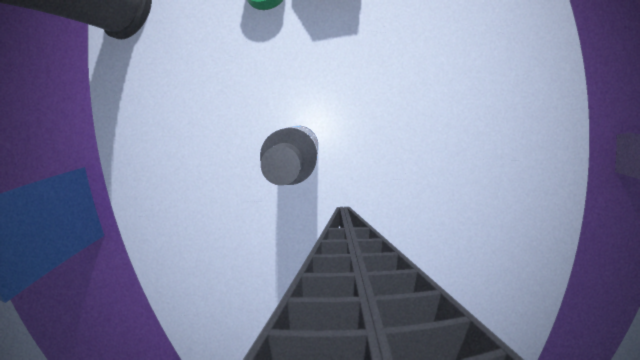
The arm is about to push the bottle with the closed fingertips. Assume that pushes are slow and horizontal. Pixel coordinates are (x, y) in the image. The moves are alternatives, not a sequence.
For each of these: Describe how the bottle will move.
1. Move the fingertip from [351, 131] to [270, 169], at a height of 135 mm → It starts to tip over.
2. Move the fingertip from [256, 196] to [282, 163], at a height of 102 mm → It starts to tip over.
